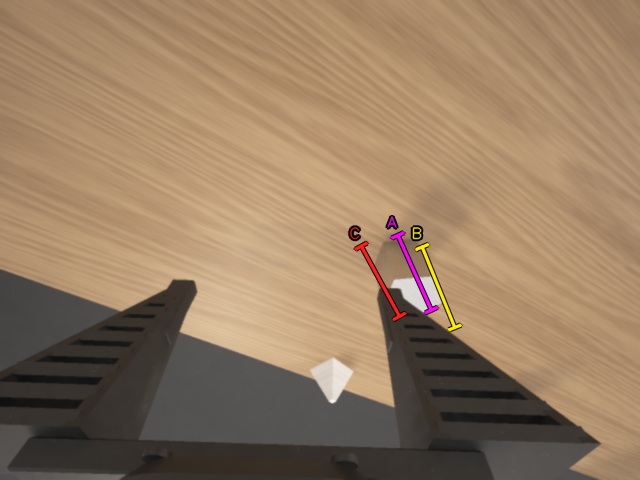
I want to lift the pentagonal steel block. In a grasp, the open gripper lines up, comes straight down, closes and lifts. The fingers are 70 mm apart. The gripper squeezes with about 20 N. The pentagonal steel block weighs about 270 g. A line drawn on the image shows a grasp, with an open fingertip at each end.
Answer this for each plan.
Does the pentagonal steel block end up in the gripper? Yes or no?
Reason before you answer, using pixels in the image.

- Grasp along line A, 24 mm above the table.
Open fingertips: (397, 235) and (431, 310)
Way in: clear.
The fingers overlap it by 15 mm from their tips.
Width at the pads: 30 mm
Once gripped, the pads press on it about 20° from head-on.
Weight: about 270 g
Center of mass: (405, 276), 6 mm horizontally from the middle of where it's gripped
The pads can hold that.
Answer: Yes
